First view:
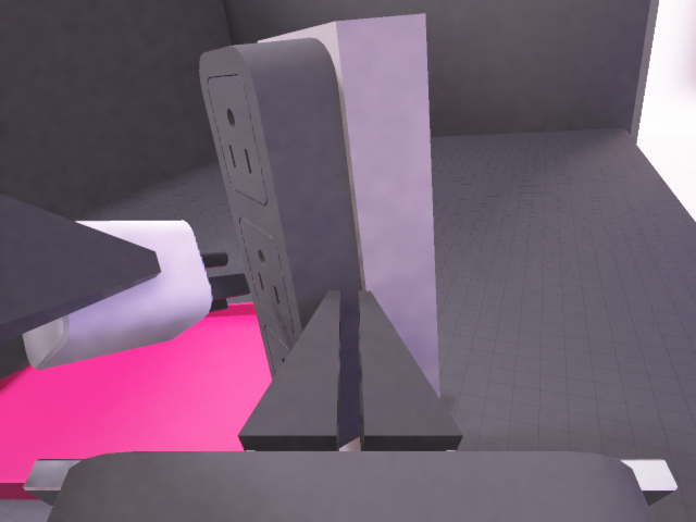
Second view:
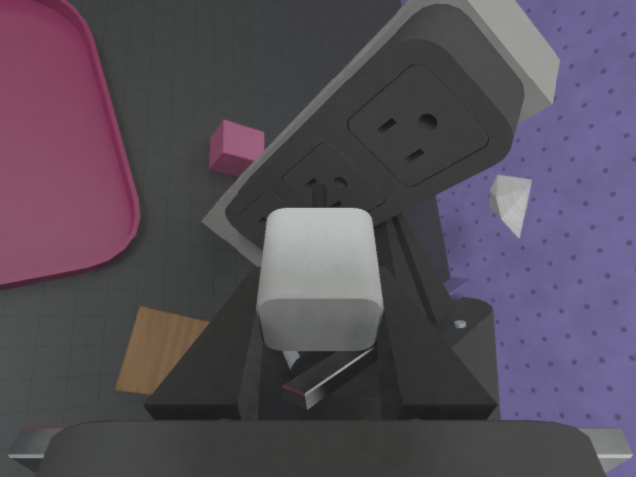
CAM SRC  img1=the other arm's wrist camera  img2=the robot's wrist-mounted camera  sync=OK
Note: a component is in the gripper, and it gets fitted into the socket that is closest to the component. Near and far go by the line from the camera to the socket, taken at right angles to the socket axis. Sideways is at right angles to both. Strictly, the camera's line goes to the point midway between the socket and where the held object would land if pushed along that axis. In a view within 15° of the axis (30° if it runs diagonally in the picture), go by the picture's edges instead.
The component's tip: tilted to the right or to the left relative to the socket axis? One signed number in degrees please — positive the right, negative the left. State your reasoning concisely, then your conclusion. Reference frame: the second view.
Tip at (319, 201)
50 mm back along its center line: (319, 325)
If it were straight, that would be at (245, 319)
The difference has a component of 64.5 px to the right
At about 3.66 px/mm, that's 64.5 / 3.66 = 17.6 mm
Its back end leans asin(17.6 / 50) = 21° that way, so its tip points to the left
So: -21
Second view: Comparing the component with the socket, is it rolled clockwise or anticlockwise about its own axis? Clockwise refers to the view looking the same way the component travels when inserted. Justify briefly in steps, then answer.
Across its tip, its midline runs from (298, 201) to (339, 201)
Matched to the socket, that would run from (302, 191) to (335, 210)
So it's rolled about 38° anticlockwise
So: Anticlockwise
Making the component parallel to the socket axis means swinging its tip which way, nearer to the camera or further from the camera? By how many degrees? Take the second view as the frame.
15° nearer
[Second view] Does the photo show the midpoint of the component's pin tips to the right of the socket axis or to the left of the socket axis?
Left
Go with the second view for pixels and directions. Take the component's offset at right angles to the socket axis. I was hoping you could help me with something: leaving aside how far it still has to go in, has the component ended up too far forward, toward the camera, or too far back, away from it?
forward
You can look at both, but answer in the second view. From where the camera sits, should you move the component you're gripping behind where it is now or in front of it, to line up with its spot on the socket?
Behind
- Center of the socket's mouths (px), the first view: (265, 274)
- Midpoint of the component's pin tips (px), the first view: (230, 276)
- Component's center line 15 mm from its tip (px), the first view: (185, 281)
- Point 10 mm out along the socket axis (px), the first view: (235, 285)
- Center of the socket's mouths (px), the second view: (331, 189)
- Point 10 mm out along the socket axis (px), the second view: (319, 207)
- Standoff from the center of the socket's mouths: 10.2 mm
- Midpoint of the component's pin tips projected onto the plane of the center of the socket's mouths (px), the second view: (331, 182)
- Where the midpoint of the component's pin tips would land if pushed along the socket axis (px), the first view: (261, 265)
